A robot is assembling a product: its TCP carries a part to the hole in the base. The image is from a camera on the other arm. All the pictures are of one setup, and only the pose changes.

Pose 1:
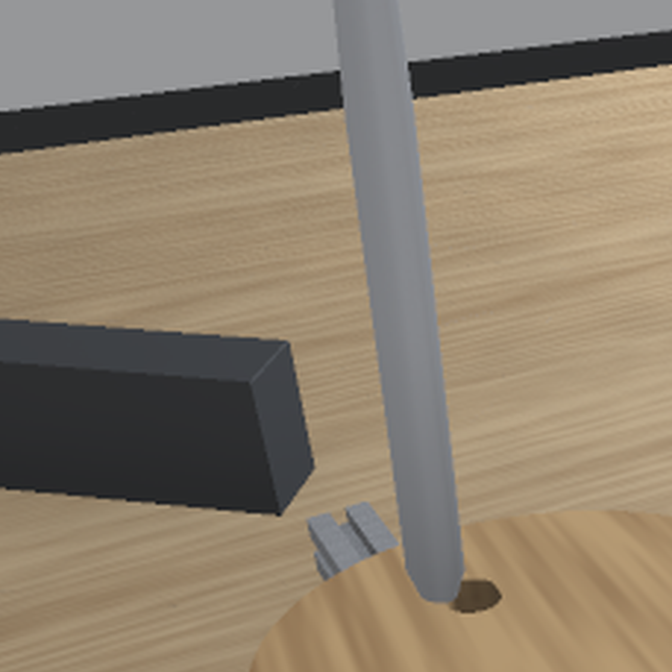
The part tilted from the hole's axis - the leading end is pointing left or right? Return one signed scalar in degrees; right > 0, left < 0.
-2

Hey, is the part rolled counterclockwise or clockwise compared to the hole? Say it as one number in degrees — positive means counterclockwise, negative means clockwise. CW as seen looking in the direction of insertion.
31

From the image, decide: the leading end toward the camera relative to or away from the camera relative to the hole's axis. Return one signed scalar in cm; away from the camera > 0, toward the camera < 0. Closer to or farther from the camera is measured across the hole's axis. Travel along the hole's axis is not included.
0.0

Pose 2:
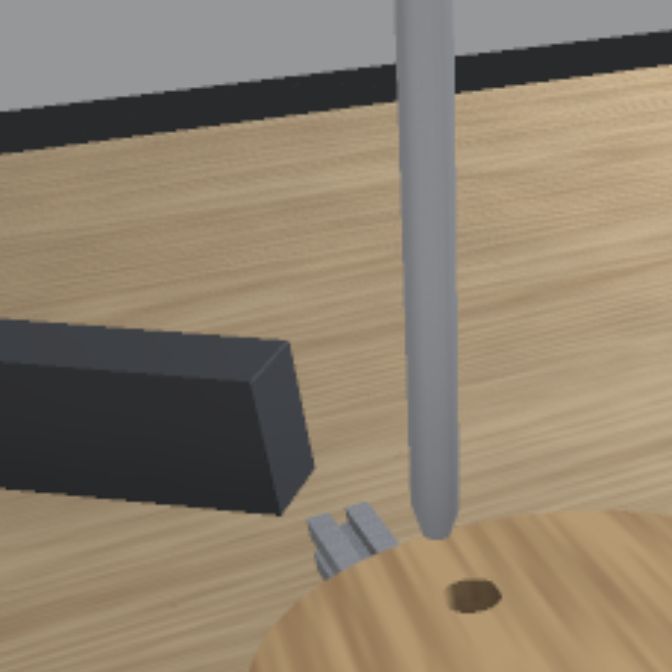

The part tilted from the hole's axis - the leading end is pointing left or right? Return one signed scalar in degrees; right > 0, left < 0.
-8

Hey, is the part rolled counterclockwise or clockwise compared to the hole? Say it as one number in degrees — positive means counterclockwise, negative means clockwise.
-2

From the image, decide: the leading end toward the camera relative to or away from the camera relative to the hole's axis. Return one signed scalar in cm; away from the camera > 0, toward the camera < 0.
0.3

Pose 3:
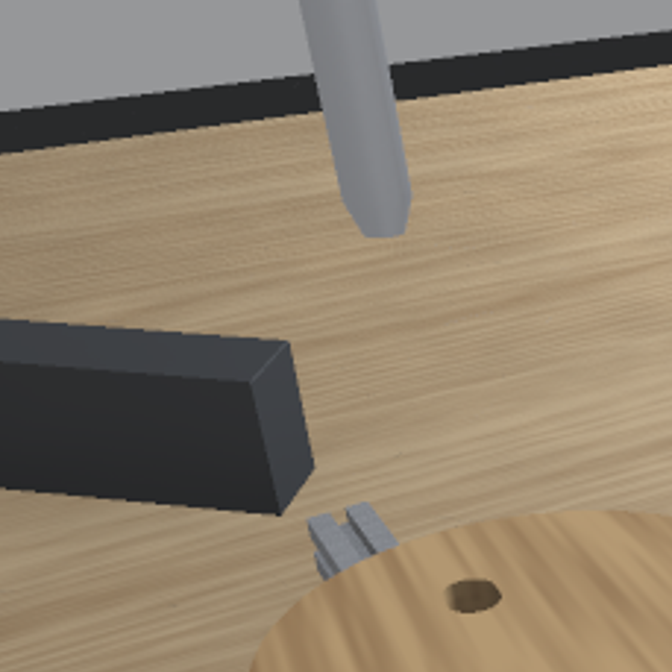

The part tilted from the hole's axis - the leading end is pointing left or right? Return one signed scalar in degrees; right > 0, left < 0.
2

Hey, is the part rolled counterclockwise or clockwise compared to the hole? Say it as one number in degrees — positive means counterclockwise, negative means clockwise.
34

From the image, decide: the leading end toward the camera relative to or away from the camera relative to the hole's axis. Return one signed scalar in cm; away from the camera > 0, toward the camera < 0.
-0.1
